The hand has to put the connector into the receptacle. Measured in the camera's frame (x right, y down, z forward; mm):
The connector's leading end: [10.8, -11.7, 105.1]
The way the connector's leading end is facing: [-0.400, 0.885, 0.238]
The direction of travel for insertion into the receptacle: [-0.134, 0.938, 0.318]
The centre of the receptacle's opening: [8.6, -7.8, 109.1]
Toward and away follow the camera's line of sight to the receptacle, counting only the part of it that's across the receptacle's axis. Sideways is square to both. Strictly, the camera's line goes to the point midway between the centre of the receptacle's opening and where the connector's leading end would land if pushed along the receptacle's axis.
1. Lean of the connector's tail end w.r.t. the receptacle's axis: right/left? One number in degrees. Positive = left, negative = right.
-15

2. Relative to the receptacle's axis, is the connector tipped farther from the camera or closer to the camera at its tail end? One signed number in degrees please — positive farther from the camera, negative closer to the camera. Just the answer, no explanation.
6

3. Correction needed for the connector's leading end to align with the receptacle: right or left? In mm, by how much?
Left, 1.8 mm

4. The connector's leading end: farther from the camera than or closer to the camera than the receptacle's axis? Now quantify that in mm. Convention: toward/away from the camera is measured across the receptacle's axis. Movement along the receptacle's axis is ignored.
Closer, 2.3 mm
